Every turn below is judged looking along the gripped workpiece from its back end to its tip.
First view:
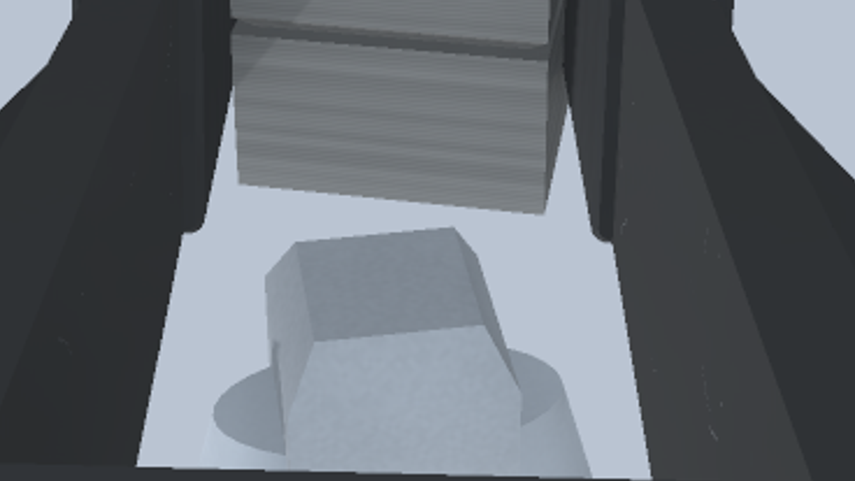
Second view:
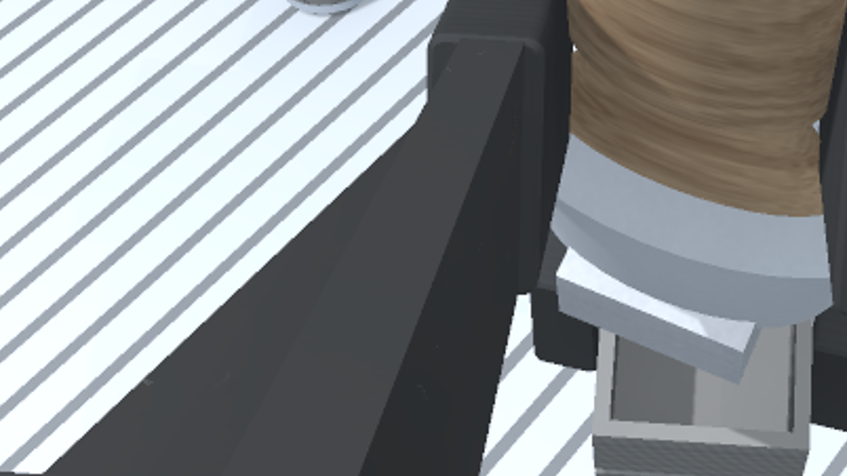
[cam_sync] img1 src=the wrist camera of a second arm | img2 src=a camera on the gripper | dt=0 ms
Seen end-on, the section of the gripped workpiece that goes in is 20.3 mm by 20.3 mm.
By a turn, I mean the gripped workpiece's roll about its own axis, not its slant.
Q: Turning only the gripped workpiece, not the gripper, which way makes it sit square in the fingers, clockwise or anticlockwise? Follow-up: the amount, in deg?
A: 19.5 degrees anticlockwise
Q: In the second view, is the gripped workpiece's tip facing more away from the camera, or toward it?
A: away
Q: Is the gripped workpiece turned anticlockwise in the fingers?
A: no
